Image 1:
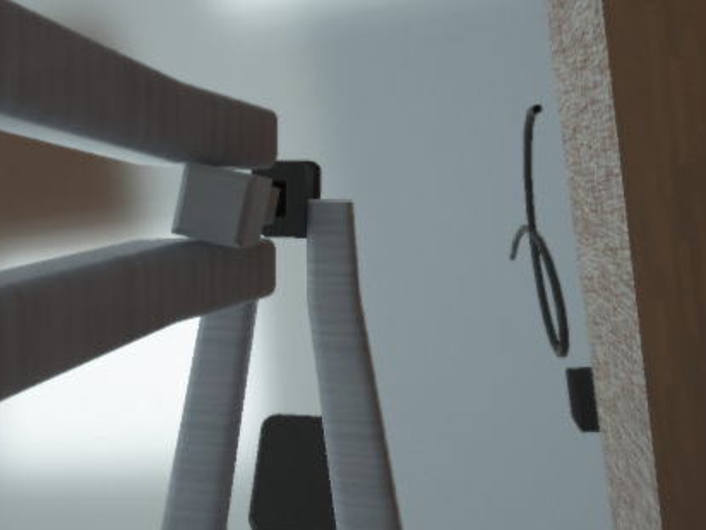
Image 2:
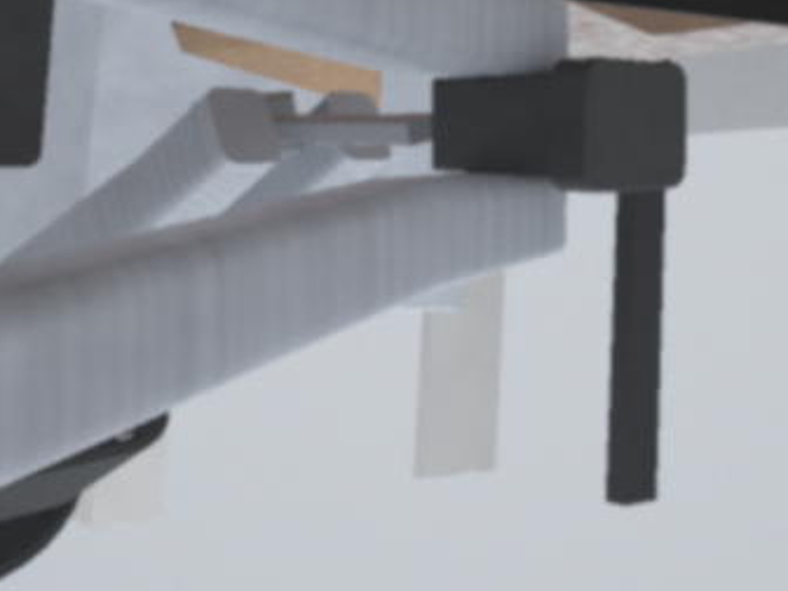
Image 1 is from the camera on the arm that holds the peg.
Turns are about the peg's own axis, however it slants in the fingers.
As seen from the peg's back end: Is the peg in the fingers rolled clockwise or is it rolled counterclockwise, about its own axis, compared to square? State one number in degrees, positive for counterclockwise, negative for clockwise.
-11
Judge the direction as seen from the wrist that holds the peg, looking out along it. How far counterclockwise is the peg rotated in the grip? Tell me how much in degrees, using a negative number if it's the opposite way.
-11
